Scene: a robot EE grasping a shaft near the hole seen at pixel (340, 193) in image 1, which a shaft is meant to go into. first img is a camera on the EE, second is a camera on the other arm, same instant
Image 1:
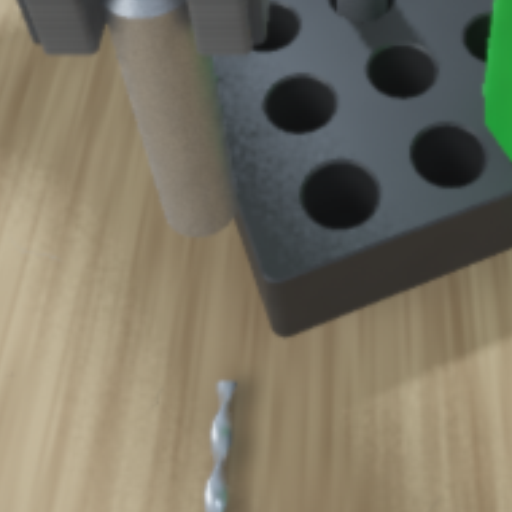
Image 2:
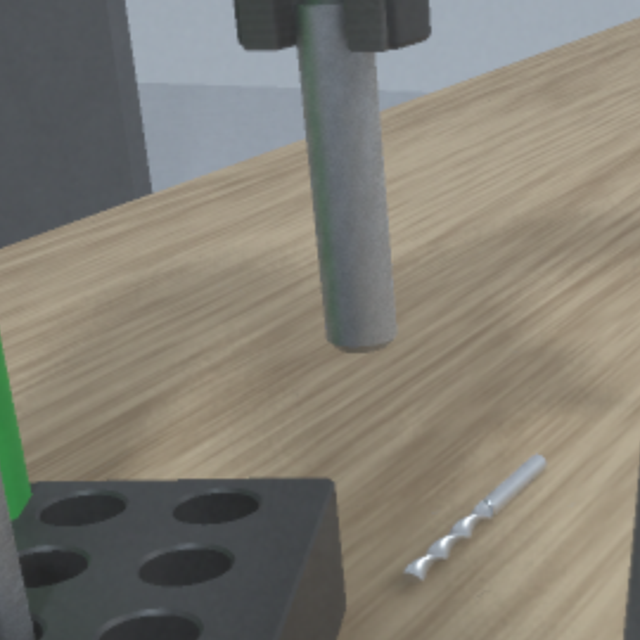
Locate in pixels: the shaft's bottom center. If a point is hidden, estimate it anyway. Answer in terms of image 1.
(202, 209)
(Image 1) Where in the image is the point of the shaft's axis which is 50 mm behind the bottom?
(164, 48)
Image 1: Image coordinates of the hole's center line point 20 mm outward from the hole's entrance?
(338, 146)
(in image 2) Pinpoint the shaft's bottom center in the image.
(362, 345)
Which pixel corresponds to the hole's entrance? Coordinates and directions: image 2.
(215, 505)
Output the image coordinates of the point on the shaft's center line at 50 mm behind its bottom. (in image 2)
(339, 88)
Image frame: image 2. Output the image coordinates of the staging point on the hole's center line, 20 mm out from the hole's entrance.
(203, 415)
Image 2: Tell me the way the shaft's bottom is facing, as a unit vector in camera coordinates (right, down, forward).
[0.05, 0.88, 0.48]
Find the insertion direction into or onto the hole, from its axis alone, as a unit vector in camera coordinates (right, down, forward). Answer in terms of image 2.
[0.04, 0.87, 0.48]
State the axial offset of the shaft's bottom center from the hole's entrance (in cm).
3.1 cm
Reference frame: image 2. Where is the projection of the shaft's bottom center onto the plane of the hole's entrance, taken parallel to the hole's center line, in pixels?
(373, 484)
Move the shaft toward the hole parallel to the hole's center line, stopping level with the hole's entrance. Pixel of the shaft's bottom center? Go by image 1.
(221, 279)
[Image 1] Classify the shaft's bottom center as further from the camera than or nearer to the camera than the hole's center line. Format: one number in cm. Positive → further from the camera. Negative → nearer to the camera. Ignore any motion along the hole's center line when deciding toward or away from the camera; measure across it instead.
-1.6
